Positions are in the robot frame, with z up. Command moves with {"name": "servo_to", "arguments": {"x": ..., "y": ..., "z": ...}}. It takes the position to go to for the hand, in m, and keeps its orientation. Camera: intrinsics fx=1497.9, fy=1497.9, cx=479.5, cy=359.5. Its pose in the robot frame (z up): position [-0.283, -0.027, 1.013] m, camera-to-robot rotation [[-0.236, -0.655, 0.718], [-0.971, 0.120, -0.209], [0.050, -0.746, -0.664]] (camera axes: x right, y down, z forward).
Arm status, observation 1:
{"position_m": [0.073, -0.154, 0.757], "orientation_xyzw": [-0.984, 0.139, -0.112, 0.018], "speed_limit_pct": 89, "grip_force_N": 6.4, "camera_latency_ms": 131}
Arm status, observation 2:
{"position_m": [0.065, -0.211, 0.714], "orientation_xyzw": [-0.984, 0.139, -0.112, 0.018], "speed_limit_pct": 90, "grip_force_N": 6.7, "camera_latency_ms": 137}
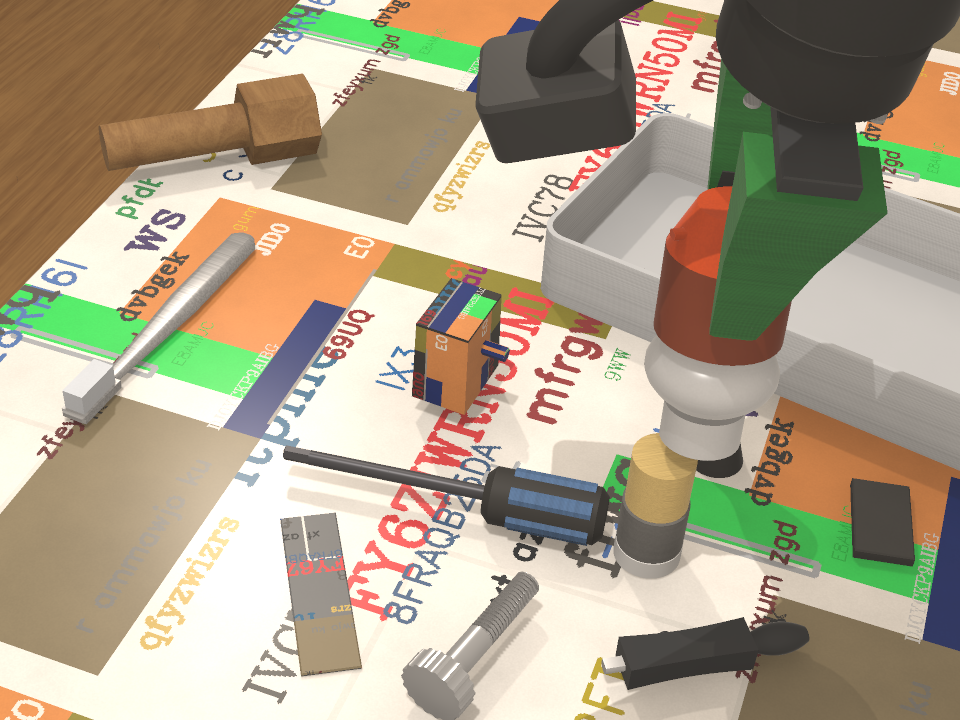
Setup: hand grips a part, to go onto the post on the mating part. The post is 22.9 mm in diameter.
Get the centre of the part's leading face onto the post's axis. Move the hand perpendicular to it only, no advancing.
{"name": "servo_to", "arguments": {"x": 0.064, "y": -0.199, "z": 0.714}}
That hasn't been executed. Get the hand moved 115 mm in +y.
{"name": "servo_to", "arguments": {"x": 0.065, "y": -0.096, "z": 0.714}}
